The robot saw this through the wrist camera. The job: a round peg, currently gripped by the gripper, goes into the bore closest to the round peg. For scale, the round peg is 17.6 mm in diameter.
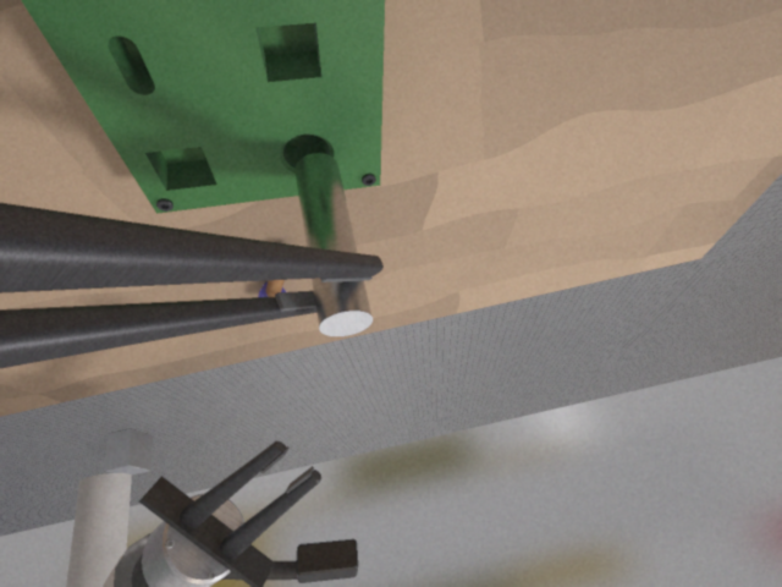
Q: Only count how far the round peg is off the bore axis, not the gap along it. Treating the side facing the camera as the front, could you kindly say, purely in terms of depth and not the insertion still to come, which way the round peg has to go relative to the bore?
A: Toward the front
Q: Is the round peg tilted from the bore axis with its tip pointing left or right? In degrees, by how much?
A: 1° left
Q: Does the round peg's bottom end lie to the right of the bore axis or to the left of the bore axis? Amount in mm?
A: 2.9 mm right
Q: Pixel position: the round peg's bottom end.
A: (317, 170)
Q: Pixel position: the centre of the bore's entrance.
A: (307, 155)
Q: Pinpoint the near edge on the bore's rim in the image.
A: (304, 136)
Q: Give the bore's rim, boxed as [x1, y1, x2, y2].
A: [283, 136, 330, 172]
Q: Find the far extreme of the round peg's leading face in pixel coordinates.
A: (319, 185)
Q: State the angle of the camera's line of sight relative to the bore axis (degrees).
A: 43
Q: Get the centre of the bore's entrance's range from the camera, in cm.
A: 19.0 cm
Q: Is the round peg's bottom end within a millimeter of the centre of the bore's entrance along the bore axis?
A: no
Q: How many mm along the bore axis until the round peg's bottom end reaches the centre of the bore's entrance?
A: 5.0 mm
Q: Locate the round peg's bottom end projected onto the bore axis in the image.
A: (308, 164)
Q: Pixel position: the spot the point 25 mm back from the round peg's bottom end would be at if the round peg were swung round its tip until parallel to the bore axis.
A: (325, 218)
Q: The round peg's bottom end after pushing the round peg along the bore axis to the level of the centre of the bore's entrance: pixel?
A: (315, 161)
